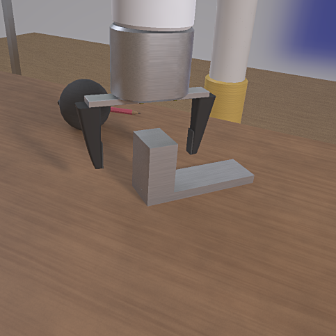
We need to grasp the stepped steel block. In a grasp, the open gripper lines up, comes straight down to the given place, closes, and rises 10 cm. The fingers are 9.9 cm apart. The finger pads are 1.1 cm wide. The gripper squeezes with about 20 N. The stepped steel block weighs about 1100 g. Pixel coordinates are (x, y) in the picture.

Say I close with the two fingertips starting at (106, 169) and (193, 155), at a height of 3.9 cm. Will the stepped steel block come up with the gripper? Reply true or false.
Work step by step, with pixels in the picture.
Way in: clear.
The fingers overlap it by 2.8 cm from their tips.
Width at the pads: 3.0 cm
Once gripped, the pads press on it head-on.
Weight: about 1100 g
Center of mass: (173, 170), 2.4 cm horizontally from the middle of where it's gripped
The pads can hold that.
Answer: true
